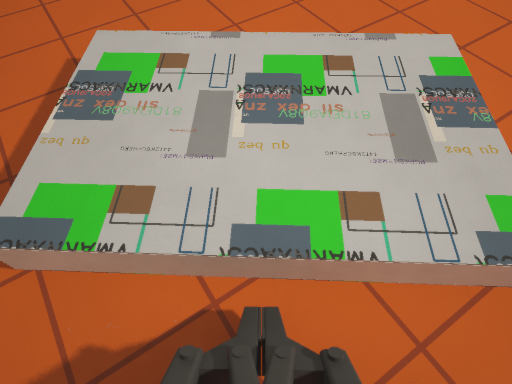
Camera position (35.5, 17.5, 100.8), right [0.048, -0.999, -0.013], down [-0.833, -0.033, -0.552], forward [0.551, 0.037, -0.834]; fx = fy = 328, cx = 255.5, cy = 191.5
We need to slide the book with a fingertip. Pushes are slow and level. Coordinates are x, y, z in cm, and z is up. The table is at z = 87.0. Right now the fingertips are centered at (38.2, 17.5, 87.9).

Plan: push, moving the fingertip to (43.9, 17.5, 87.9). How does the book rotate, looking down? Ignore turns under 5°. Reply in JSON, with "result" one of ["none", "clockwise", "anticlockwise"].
{"result": "none"}

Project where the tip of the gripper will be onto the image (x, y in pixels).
(266, 195)

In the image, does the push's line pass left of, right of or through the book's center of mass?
Through it
